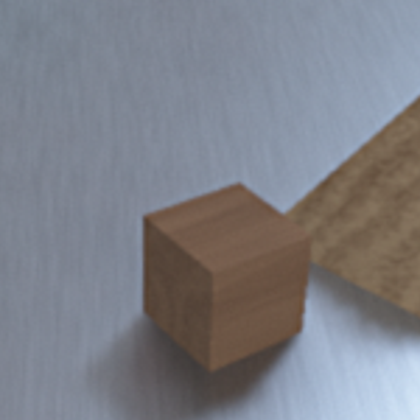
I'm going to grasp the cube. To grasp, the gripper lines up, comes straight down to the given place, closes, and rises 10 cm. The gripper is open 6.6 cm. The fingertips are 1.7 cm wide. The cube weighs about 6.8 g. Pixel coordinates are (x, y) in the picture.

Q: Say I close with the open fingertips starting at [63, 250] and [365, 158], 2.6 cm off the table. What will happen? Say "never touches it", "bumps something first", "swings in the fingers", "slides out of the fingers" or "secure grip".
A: never touches it
